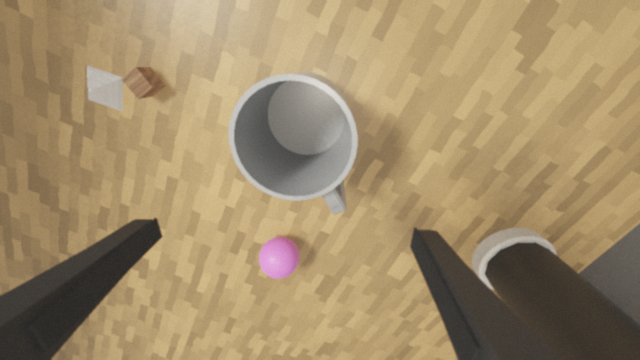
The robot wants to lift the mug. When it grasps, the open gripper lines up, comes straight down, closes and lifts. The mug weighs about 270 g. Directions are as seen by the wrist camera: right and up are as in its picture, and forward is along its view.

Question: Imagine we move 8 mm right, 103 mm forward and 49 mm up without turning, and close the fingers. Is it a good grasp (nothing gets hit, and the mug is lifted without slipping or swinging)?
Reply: No

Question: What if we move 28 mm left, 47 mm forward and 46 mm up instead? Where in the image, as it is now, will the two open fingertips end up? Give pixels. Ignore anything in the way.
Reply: [164, 132] and [331, 136]

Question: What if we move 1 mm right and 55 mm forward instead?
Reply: [220, 209] and [378, 215]

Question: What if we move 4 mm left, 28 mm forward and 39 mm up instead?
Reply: [188, 138] and [382, 144]

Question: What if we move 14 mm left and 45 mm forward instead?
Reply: [188, 212] and [357, 218]

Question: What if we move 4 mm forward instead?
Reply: [166, 225] and [408, 234]

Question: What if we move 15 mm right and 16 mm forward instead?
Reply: [216, 220] and [432, 228]

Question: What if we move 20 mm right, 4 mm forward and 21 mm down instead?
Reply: [218, 277] and [459, 288]

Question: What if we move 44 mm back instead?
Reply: [22, 268] and [495, 289]
